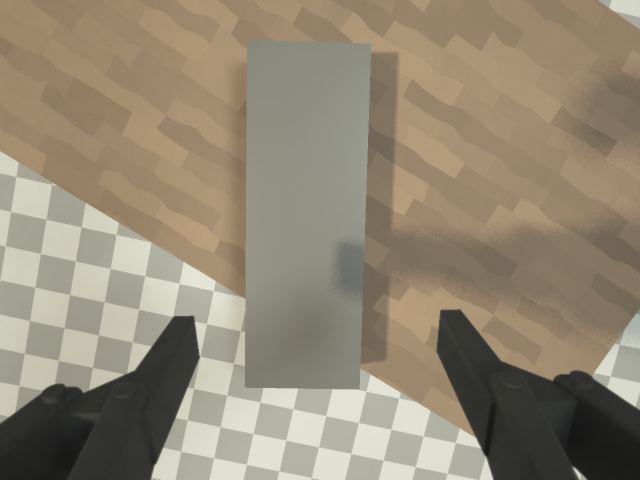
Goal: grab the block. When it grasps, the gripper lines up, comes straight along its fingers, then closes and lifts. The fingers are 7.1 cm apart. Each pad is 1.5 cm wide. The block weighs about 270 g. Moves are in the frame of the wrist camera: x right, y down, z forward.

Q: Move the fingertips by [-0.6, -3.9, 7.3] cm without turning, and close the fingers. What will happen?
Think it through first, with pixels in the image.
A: Open fingertips: [228, 218] and [382, 215]
Their height above the table: 4.1 cm
Way in: clear.
Between the pads: nothing. They close 0.8 cm short of it.
Answer: The fingers miss it, and close on air.

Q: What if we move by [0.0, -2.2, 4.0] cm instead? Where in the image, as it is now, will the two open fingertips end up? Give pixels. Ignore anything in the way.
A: [226, 258] and [409, 254]

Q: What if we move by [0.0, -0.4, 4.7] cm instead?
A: [229, 301] and [406, 297]

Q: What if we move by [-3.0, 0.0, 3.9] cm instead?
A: [147, 314] and [332, 310]

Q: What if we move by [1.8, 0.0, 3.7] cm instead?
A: [271, 315] and [458, 311]
